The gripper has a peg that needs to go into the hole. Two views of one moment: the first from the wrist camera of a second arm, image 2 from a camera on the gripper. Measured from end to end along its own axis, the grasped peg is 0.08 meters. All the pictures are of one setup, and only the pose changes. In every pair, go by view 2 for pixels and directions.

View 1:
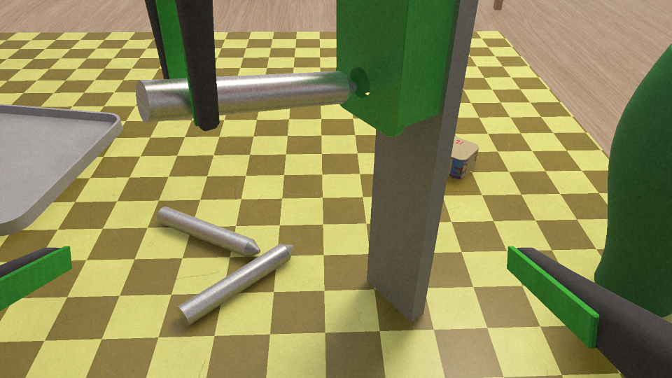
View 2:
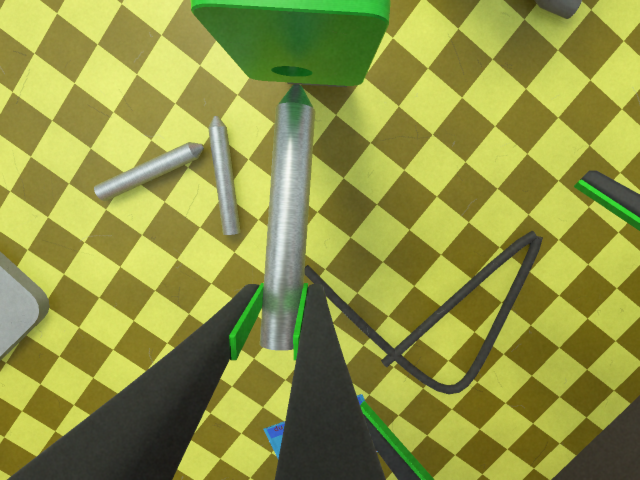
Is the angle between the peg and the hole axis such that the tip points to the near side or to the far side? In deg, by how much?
Far side, 11°
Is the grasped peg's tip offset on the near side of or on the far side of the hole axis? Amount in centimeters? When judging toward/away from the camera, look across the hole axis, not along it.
Near side, 0.03 cm
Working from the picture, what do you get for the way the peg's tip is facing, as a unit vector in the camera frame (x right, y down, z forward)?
[0.07, -1.00, 0.00]

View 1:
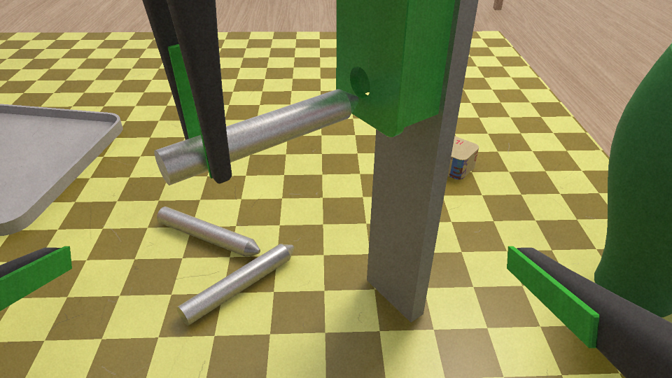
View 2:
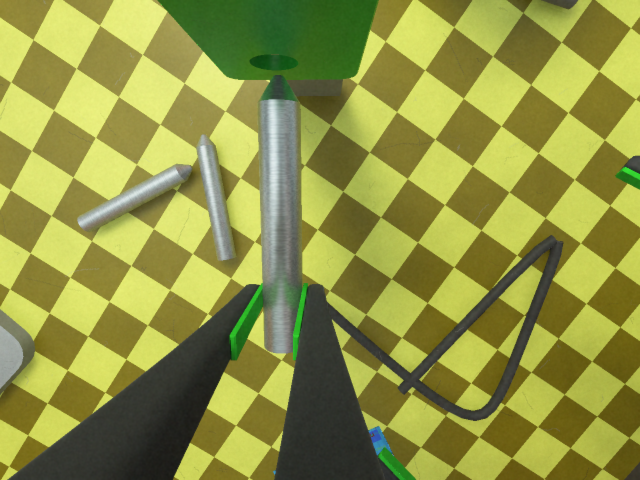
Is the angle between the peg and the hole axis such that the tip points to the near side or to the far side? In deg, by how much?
Near side, 1°
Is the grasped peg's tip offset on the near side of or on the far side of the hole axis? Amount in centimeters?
Far side, 0.65 cm
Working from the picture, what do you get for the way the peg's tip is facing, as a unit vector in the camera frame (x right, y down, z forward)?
[0.00, -0.99, -0.17]
